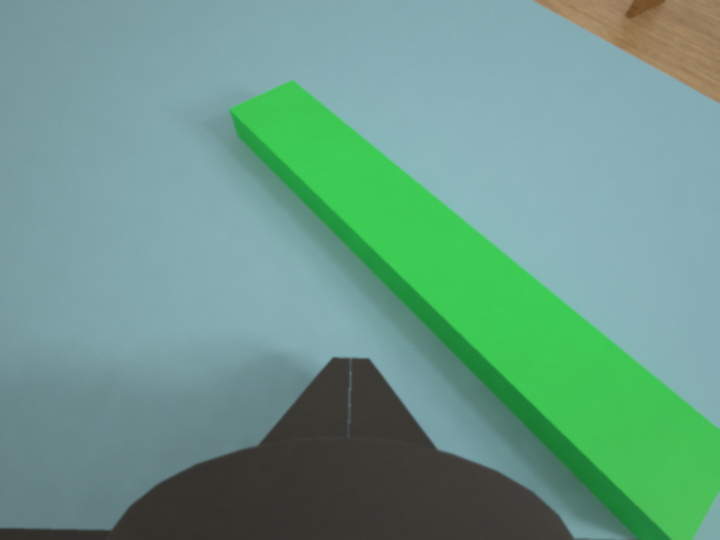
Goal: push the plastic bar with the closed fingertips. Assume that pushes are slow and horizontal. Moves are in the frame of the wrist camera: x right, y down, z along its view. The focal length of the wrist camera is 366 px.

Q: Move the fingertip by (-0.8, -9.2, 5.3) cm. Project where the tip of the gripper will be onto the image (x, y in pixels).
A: (335, 148)

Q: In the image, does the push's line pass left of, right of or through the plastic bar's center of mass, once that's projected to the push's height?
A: Left of it

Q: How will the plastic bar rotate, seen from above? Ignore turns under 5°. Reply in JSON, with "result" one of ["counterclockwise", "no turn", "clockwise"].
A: {"result": "clockwise"}

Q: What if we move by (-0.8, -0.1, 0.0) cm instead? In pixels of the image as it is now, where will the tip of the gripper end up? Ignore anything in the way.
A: (325, 373)
